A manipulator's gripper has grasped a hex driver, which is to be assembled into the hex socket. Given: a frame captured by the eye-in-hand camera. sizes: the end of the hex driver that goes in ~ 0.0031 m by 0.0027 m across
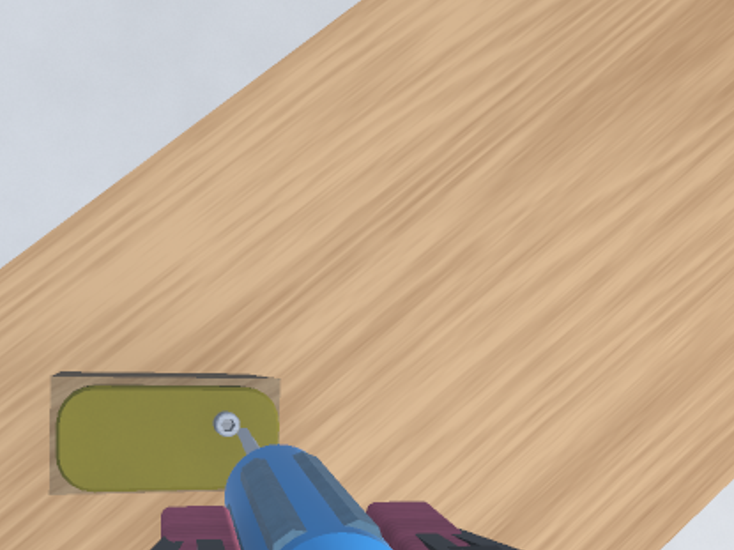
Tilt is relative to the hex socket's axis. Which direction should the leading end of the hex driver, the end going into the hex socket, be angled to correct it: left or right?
left
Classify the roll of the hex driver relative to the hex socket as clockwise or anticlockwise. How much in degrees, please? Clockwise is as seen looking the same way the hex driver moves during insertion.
Can't tell exactly from this view: somewhere between 8.0° clockwise and 28.0° anticlockwise. I'd look again from closer, or from another side.
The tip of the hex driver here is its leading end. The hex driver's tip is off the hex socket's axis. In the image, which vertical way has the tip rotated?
Up
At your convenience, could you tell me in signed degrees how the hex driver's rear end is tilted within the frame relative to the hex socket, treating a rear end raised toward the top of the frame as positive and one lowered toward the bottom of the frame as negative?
-6.1°
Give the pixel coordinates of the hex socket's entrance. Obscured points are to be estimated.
(228, 425)
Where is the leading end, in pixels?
(243, 433)
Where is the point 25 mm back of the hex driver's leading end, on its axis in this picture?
(259, 462)
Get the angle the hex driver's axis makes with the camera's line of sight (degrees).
14.7°
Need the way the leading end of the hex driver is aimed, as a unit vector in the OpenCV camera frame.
[-0.11, -0.13, 0.98]
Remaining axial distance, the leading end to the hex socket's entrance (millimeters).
Unclear from nearly end-on: about 6 to 25 mm. A look from the side would settle it.
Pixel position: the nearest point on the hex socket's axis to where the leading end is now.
(244, 434)
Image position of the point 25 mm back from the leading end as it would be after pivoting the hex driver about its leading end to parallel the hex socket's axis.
(270, 448)
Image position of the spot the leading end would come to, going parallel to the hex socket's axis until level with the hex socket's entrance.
(227, 424)
